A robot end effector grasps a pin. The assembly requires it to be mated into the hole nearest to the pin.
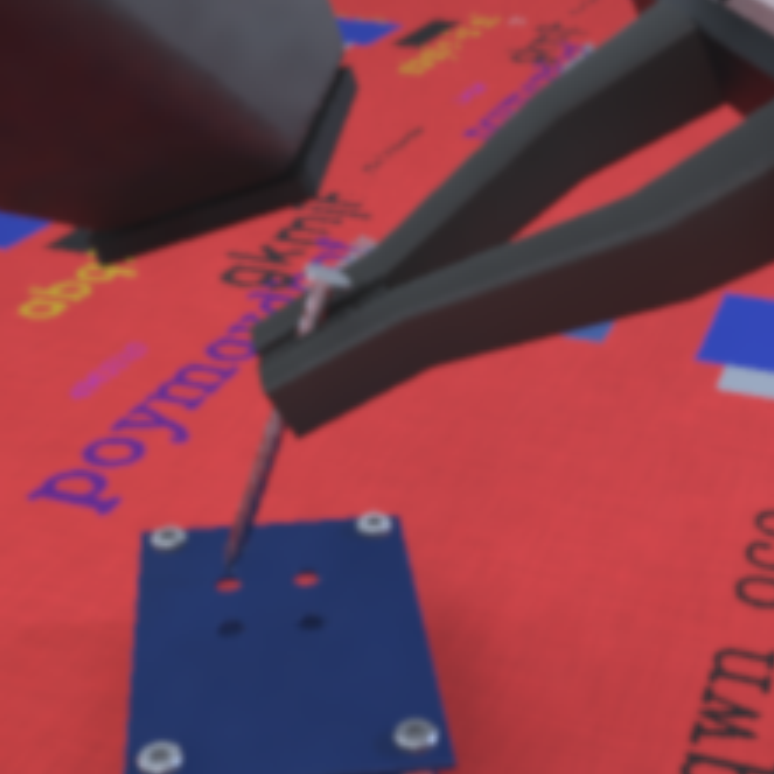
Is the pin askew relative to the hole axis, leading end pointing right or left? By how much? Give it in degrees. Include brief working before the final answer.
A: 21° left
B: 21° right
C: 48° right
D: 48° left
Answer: Leading end at [227, 572]
50 mm back along its center line: [314, 315]
If it were straight, that would be at [199, 305]
The difference has a component of 114.0 px right
At about 6.42 px/mm, that's 114.0 / 6.42 = 17.8 mm
Its rear end leans asin(17.8 / 50) = 21° that way, so its leading end points left
Answer: A

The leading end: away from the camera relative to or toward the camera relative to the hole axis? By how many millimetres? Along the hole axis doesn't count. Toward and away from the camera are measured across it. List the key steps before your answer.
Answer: Leading end at [227, 572], hole at [227, 581]
Gap along the axis ≈ 1.5 mm
Pushed straight in, it lands at [227, 579]
Its miss has a component of 2.3 px away from the camera
Scale that way ≈ 3.17 px/mm
Offset = 2.3 / 3.17 = 0.7 mm
Answer: Away, 0.7 mm

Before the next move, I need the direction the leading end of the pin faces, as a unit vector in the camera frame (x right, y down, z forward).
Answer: [-0.37, 0.81, 0.45]

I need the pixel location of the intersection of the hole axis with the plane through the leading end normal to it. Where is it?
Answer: [227, 574]
